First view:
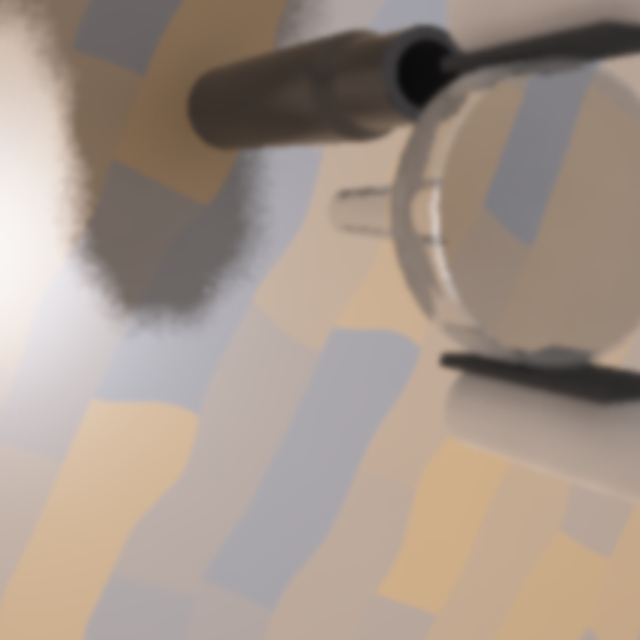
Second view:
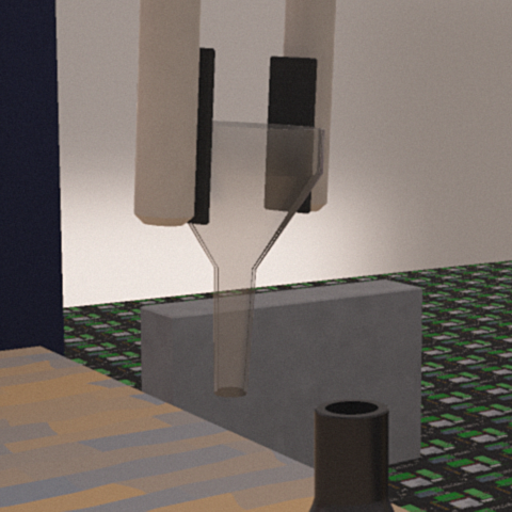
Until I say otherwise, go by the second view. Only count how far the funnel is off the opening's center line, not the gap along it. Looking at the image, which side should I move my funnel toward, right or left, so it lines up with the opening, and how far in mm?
Right, 28 mm

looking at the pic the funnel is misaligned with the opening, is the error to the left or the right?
to the left

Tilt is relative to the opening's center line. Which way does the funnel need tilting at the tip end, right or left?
Right

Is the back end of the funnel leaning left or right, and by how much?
Right, 3°

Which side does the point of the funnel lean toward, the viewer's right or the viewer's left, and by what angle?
The viewer's left, 3°

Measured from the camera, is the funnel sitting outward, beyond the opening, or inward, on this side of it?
Inward

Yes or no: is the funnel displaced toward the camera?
Yes

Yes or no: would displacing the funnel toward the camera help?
No
